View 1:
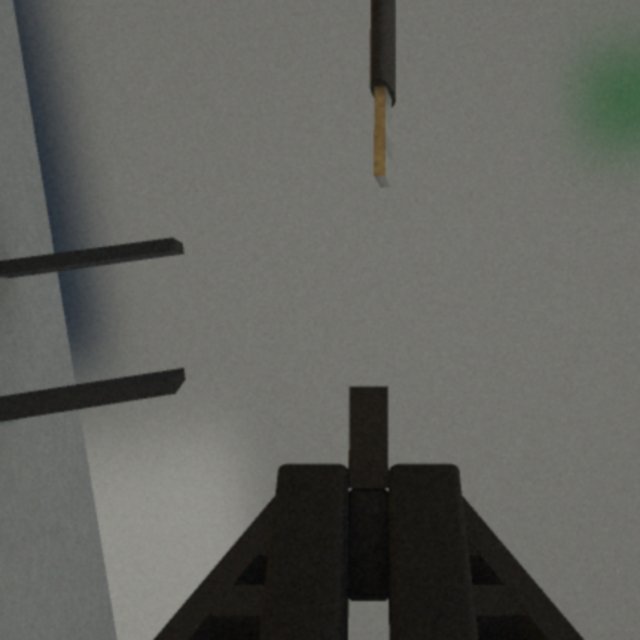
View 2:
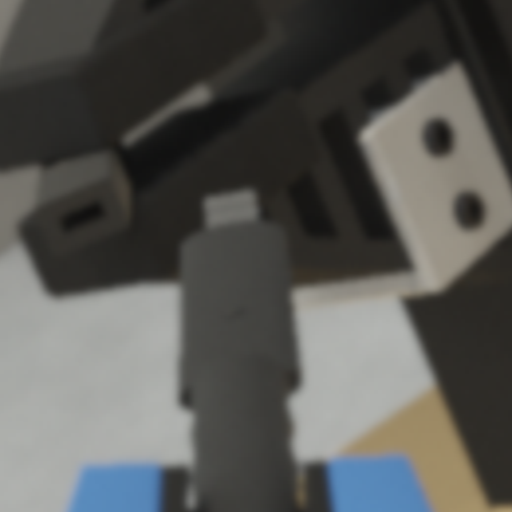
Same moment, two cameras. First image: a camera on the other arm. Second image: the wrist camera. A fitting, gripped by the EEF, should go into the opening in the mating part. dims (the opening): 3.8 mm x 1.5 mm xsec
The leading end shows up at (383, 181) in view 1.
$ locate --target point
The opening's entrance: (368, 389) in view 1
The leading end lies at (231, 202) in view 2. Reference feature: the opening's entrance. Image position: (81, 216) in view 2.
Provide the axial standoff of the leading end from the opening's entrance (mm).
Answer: 21.5 mm
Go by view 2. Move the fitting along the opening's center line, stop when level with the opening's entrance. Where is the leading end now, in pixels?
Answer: (221, 137)
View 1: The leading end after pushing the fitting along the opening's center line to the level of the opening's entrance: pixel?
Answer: (383, 375)
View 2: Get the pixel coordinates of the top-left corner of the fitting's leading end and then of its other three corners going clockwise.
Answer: (205, 198), (253, 189), (256, 206), (208, 214)
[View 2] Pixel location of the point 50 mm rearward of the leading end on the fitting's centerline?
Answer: (242, 432)
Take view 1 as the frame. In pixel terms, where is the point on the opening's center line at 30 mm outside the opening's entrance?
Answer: (368, 155)
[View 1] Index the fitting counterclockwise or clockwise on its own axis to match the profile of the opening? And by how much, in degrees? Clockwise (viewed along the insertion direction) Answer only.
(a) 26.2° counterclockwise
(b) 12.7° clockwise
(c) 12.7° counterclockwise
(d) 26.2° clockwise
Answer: c
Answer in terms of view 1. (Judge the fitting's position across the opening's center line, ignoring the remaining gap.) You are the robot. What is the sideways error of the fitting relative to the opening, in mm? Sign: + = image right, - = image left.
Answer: +1.7 mm
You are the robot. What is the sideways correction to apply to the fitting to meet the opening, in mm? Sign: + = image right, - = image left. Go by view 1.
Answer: -1.7 mm
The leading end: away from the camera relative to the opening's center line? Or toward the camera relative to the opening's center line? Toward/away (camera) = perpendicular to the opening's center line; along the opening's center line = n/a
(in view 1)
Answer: Toward
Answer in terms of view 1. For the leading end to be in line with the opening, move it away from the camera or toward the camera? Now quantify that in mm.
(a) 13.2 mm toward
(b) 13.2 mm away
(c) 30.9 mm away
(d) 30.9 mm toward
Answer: b
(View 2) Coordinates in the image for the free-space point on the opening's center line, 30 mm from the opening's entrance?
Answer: (72, 323)
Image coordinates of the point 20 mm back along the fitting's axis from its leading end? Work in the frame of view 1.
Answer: (383, 19)
